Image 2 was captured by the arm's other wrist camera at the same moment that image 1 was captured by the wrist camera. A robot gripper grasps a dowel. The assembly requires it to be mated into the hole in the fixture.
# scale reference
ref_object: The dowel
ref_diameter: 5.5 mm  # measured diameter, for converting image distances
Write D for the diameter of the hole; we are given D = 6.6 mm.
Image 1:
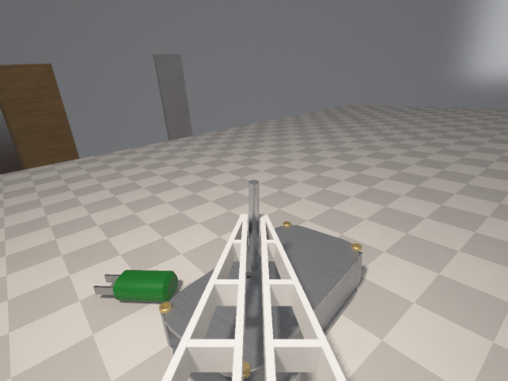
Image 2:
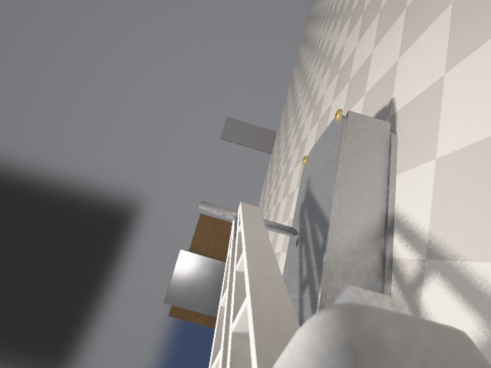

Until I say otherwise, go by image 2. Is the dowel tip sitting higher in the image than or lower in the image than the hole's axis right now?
Higher
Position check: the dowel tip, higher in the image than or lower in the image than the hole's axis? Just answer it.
Higher
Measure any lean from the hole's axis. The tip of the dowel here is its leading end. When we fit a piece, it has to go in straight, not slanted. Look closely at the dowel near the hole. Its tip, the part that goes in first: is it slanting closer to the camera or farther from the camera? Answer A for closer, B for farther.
B
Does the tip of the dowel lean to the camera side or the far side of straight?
It leans to the far side, by 7°.
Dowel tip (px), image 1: (253, 271)
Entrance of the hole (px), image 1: (247, 274)
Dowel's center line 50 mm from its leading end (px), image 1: (253, 198)
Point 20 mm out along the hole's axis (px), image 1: (244, 246)
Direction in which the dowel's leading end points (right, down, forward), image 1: [0.00, 0.89, 0.46]
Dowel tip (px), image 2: (297, 233)
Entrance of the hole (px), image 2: (297, 240)
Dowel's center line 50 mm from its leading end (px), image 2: (216, 210)
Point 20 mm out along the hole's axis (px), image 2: (265, 231)
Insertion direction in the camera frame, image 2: [0.96, 0.28, 0.03]
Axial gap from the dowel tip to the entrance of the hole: 1 mm
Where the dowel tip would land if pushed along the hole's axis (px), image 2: (299, 234)
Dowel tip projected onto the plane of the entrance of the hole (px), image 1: (254, 273)
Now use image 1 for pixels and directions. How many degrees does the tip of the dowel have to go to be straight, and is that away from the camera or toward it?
6°, toward the camera
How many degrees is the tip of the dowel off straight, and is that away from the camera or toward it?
6°, away from the camera
